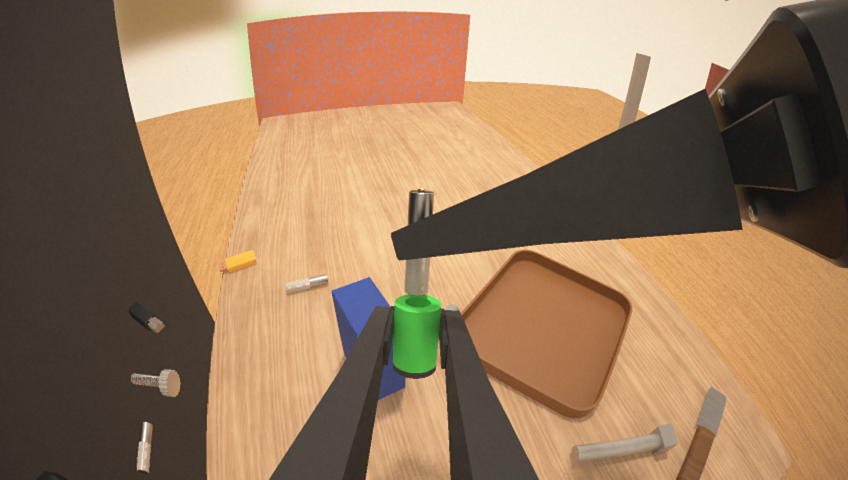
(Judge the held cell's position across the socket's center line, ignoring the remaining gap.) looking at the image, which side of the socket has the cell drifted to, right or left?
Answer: left
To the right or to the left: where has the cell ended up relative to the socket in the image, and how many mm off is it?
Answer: To the left, 1.1 mm
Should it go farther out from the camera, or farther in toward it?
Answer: Farther in toward the camera, 5.3 mm.
